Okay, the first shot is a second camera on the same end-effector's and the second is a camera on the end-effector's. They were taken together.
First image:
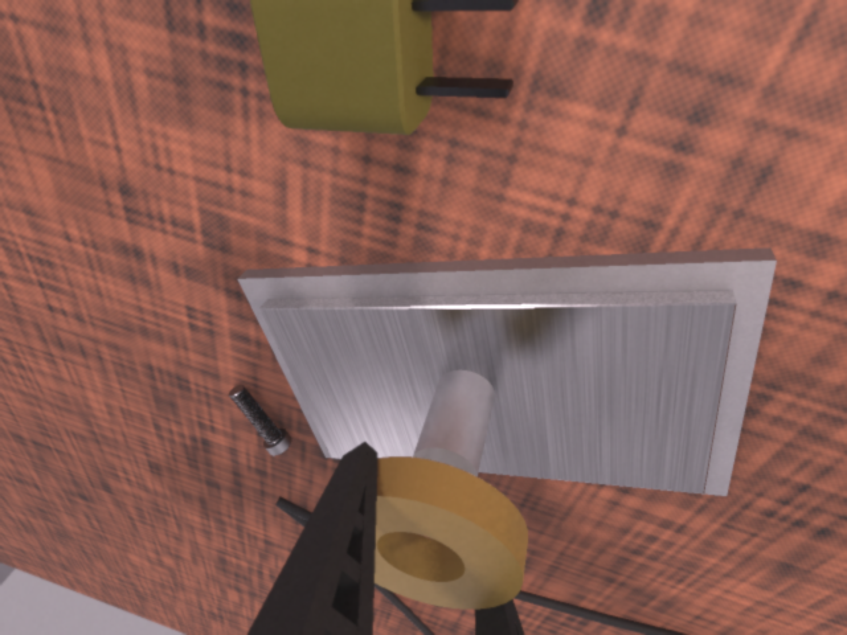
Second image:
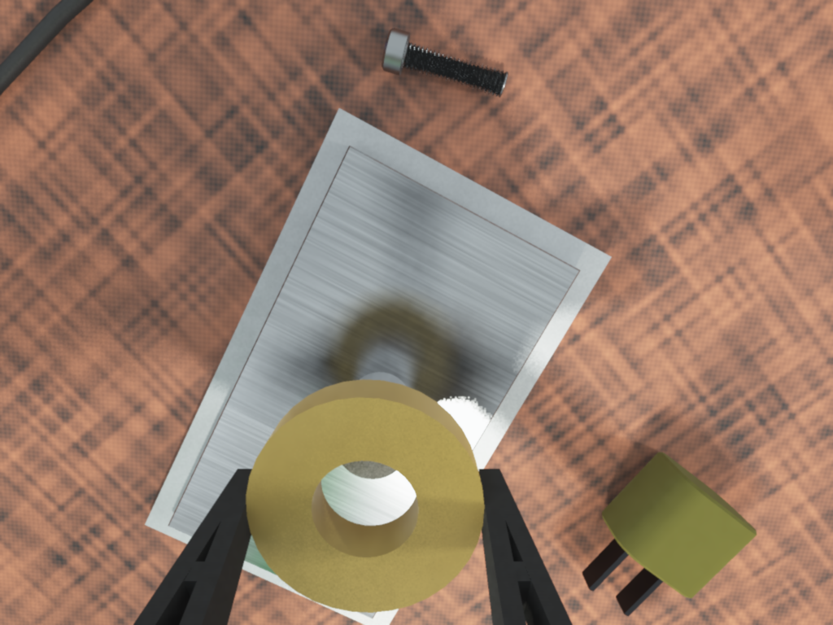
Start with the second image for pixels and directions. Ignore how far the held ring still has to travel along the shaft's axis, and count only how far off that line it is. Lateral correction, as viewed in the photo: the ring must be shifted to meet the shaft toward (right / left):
Left
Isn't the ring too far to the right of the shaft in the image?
Yes
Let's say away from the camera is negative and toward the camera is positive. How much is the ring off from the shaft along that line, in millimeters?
-0.9 mm
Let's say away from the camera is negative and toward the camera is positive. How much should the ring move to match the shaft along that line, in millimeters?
+0.9 mm
